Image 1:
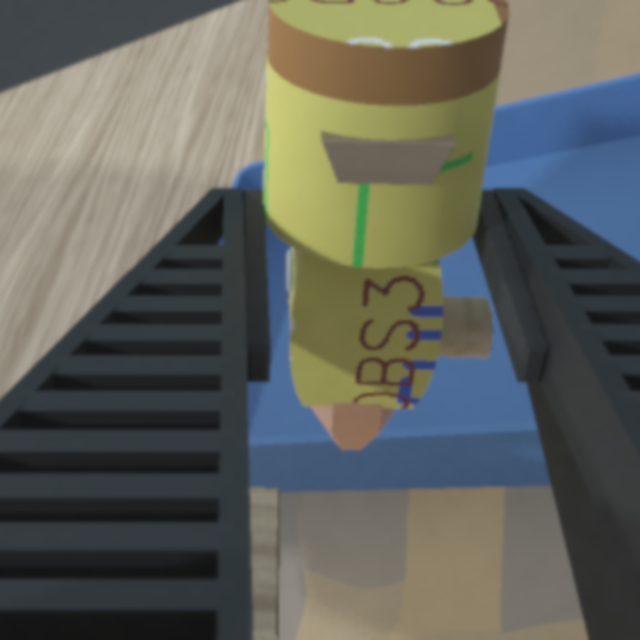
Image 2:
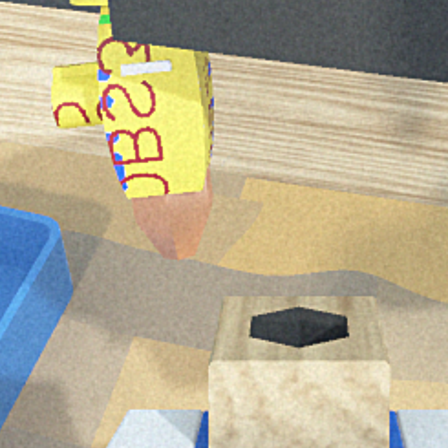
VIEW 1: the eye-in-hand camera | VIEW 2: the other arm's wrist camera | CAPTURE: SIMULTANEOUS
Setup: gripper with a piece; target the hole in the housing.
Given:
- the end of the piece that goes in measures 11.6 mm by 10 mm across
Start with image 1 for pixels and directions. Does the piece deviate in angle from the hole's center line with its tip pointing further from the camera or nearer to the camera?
nearer
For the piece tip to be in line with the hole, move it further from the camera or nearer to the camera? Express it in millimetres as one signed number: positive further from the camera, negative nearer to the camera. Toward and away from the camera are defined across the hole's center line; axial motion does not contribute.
-18
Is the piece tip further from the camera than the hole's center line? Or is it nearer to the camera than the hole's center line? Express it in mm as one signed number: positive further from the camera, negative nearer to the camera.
18
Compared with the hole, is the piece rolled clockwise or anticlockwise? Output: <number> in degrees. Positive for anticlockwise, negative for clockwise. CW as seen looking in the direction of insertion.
0
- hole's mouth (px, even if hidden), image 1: [190, 552]
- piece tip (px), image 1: [350, 437]
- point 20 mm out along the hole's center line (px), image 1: [195, 451]
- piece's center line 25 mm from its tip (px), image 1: [362, 288]
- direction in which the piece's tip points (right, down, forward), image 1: [0.00, 0.84, 0.55]
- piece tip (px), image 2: [180, 253]
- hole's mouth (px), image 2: [299, 326]
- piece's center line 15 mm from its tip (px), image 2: [166, 146]
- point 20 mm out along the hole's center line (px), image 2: [299, 158]
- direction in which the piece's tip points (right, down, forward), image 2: [0.11, 0.99, 0.14]
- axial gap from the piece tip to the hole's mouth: 3 mm
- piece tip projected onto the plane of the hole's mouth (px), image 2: [180, 273]
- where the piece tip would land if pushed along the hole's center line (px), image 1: [347, 449]
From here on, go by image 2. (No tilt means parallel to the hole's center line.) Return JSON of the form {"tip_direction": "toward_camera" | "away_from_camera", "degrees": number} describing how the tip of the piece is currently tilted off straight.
{"tip_direction": "away_from_camera", "degrees": 3}
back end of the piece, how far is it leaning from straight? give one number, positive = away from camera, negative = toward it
-3°
